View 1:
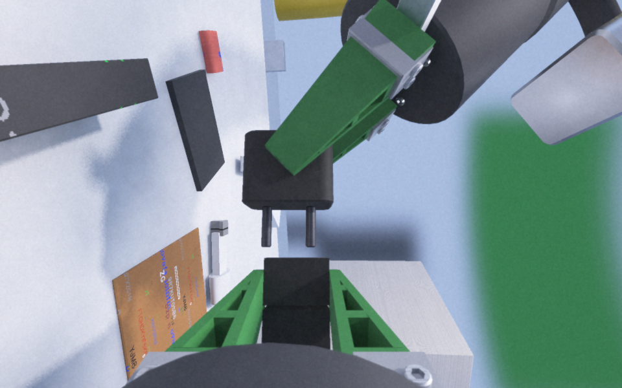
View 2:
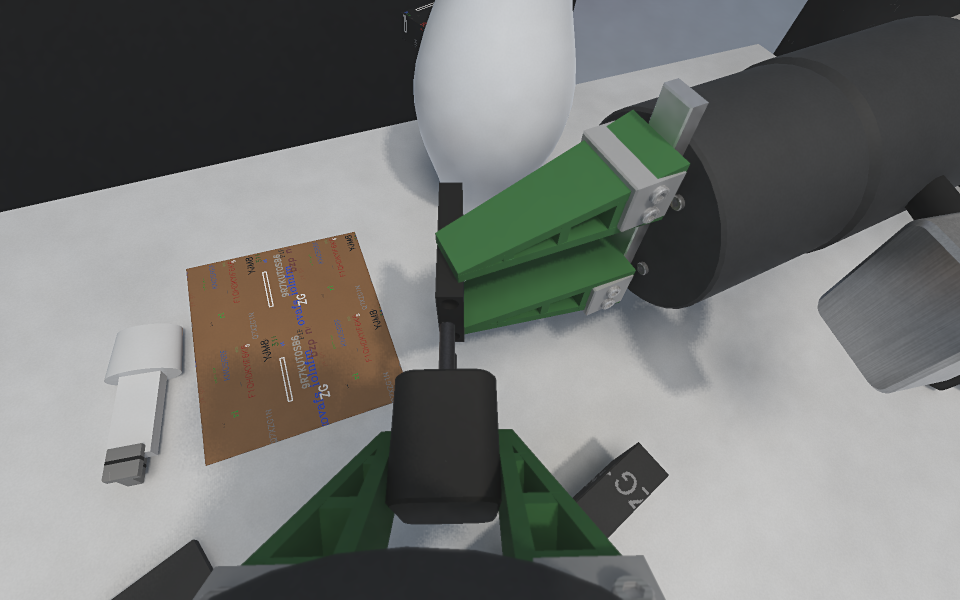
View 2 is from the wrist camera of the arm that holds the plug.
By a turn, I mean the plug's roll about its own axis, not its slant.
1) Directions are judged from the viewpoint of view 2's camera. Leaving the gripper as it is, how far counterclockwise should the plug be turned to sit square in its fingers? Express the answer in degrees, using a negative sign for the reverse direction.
0.0

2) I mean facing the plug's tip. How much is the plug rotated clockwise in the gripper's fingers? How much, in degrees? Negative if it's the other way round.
0.0
